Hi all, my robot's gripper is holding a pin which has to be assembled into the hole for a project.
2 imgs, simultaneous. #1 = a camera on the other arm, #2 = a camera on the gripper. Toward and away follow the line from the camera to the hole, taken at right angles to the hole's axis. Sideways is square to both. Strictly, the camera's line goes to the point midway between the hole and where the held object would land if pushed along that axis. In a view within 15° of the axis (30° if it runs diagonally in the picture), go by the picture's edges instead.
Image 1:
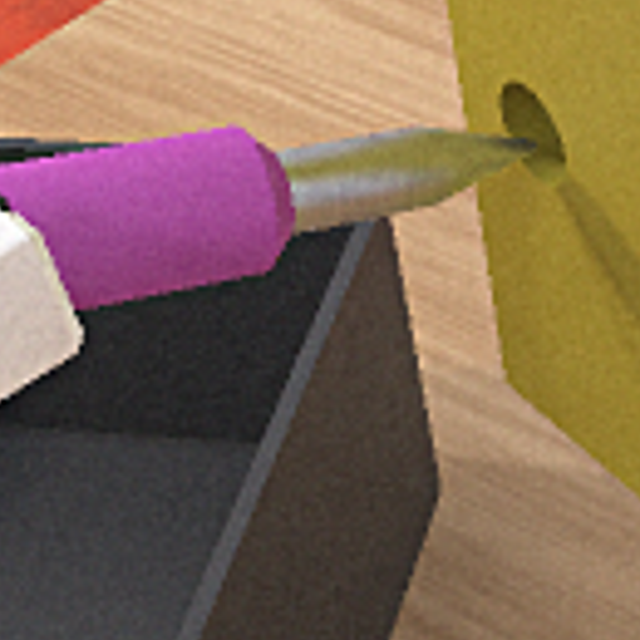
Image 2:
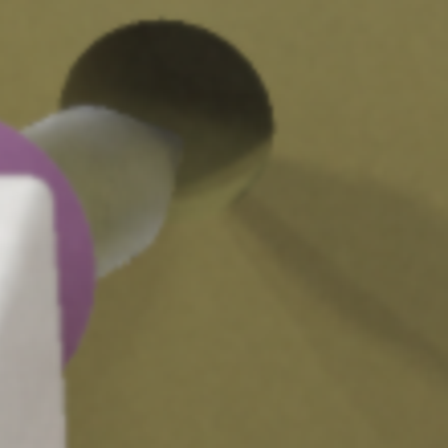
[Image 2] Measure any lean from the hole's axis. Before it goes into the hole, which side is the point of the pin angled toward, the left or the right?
It's angled toward the right.
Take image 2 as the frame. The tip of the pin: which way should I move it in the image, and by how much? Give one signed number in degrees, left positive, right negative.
12°
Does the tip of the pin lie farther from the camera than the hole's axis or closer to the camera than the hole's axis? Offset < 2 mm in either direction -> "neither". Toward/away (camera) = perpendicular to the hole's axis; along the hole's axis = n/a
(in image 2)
neither
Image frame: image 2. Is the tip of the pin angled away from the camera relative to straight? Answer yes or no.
yes
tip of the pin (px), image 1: [533, 145]
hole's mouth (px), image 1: [532, 134]
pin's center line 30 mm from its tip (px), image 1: [127, 222]
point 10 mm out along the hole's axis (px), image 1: [416, 189]
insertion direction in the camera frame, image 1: [0.77, -0.47, 0.44]
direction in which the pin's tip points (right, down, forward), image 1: [0.84, -0.25, 0.49]
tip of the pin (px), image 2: [172, 144]
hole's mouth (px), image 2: [166, 122]
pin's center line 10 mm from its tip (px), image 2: [76, 195]
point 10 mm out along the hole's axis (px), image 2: [107, 227]
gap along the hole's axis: 0 mm
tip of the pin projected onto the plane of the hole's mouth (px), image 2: [174, 141]
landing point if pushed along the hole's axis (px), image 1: [536, 144]
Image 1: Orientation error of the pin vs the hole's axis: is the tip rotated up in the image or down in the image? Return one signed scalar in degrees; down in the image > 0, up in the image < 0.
13
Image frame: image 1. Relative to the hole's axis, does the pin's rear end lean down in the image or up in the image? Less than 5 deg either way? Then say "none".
up
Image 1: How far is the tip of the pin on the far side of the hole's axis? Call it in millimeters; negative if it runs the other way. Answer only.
0
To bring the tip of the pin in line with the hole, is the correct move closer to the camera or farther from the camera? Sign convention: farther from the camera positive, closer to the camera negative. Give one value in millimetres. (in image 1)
0
